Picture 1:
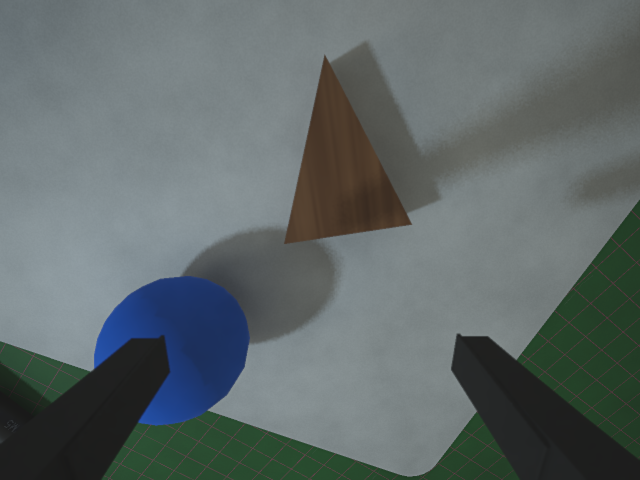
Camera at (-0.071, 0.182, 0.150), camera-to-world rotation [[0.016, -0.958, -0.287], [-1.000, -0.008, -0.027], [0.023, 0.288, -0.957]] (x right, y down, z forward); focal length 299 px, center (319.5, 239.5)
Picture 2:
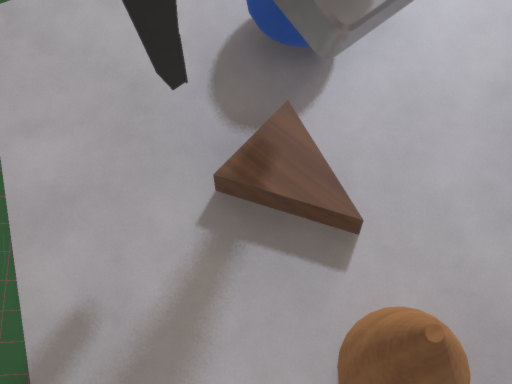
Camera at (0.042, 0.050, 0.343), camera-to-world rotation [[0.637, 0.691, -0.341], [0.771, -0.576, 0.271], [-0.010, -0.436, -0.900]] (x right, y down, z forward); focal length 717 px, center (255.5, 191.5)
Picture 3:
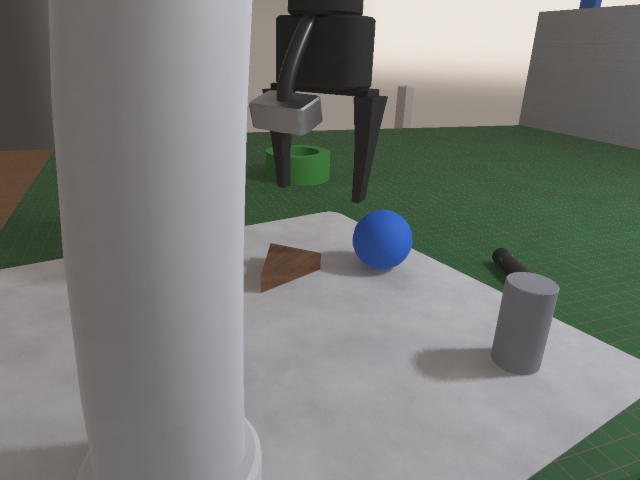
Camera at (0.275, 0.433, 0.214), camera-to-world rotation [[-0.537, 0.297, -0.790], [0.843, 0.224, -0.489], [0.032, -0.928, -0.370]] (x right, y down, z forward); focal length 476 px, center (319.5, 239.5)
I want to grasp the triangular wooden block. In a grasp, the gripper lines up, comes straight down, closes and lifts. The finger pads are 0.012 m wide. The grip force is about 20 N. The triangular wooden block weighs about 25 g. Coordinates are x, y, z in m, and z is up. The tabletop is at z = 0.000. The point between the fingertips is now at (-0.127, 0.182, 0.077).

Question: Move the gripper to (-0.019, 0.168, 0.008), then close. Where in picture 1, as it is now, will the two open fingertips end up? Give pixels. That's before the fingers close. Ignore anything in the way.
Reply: (246, 15) and (447, 19)

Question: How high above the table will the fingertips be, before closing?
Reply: 0.008 m

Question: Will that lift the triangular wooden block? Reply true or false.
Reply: false
